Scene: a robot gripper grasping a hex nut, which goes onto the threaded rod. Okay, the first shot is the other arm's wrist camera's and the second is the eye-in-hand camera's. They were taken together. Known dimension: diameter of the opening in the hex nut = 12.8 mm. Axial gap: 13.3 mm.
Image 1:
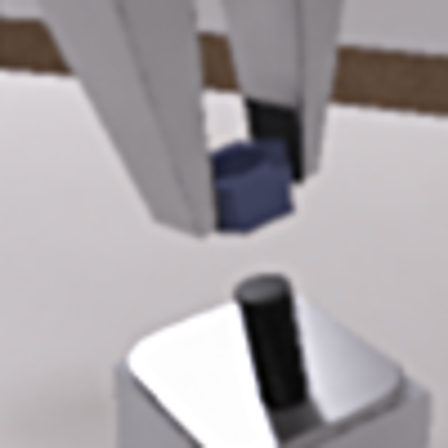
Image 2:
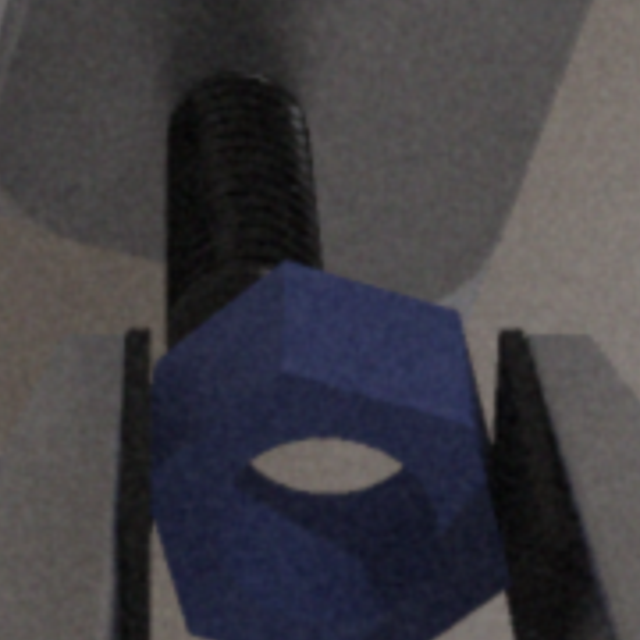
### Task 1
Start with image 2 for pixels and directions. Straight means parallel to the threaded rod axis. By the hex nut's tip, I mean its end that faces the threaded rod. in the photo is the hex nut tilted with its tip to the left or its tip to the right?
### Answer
right
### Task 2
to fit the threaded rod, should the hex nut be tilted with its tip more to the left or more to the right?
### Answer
left
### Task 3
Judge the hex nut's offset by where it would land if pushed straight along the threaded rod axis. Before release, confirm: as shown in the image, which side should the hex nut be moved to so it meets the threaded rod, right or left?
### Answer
Left
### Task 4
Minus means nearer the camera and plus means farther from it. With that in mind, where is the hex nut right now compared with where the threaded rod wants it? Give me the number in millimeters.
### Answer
-5.2 mm
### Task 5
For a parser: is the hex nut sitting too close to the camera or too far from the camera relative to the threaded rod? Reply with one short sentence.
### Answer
It is too close to the camera.
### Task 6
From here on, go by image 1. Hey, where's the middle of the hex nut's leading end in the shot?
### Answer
x=245, y=210
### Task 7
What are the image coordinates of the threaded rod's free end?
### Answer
x=262, y=286
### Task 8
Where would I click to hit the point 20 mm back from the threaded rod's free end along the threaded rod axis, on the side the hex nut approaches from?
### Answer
x=243, y=192
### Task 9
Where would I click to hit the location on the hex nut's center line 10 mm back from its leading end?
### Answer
x=234, y=163
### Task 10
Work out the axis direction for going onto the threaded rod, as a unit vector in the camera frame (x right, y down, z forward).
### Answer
[0.15, 0.89, 0.42]
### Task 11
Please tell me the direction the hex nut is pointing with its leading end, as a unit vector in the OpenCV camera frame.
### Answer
[0.19, 0.87, 0.46]
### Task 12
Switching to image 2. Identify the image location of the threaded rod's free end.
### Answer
x=248, y=341
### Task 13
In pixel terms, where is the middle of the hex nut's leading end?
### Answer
x=325, y=407
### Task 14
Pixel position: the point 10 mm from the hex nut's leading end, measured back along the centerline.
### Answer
x=326, y=529
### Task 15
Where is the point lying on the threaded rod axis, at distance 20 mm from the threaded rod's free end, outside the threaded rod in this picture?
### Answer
x=259, y=565
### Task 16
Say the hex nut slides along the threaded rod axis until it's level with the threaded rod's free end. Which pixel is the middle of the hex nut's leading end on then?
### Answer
x=311, y=272
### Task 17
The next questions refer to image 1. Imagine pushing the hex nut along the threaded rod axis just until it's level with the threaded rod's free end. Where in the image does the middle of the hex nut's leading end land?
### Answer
x=257, y=270
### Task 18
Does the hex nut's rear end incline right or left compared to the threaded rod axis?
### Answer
left
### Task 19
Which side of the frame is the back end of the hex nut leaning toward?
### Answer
Left
